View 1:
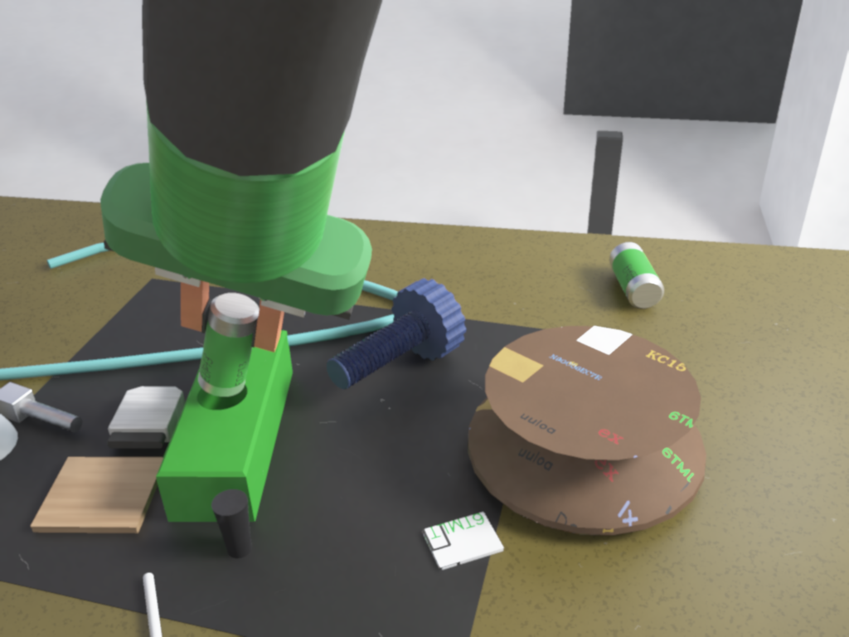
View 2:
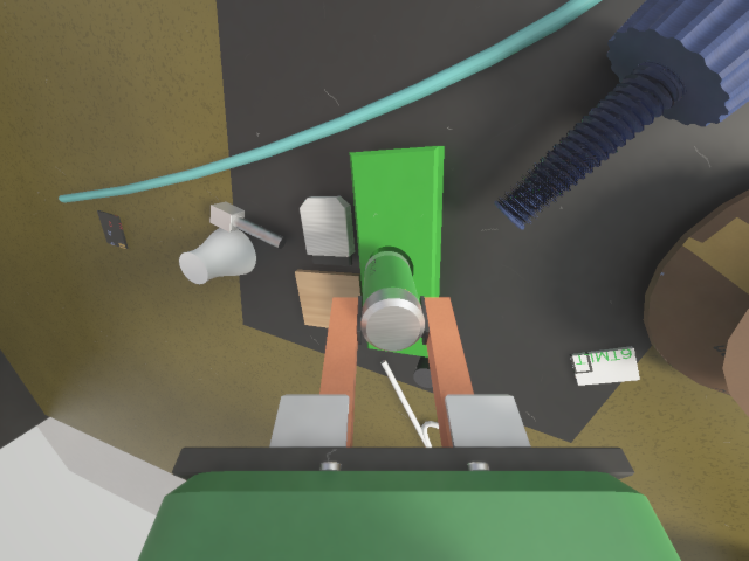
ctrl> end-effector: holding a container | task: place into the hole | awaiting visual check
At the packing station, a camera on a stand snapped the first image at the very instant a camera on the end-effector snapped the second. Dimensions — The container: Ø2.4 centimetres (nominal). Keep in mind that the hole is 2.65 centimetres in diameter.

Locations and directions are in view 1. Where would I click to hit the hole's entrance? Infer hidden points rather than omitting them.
(222,394)

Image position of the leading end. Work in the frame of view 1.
(221,383)

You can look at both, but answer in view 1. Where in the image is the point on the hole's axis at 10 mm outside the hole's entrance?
(219,379)

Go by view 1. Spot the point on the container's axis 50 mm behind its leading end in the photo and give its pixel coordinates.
(235,309)

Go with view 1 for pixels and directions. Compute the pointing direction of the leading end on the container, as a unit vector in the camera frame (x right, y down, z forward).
[-0.28, 0.77, 0.57]

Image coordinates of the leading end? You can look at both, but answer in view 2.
(387,270)

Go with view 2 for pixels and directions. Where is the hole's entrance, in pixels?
(390,268)

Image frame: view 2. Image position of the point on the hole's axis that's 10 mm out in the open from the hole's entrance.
(385,275)

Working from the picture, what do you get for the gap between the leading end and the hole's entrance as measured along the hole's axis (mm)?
6.1 mm

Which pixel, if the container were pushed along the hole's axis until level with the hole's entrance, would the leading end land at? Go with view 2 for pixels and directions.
(390,266)

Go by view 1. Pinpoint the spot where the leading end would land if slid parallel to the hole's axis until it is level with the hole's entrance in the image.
(222,392)

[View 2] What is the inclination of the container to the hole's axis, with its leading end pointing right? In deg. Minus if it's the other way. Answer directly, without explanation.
-17

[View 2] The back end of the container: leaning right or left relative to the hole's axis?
right

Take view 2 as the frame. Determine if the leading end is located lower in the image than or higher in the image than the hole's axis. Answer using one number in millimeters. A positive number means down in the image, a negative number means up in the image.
-1.3

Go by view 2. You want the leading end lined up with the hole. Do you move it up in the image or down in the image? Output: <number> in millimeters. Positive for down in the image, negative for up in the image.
1.3
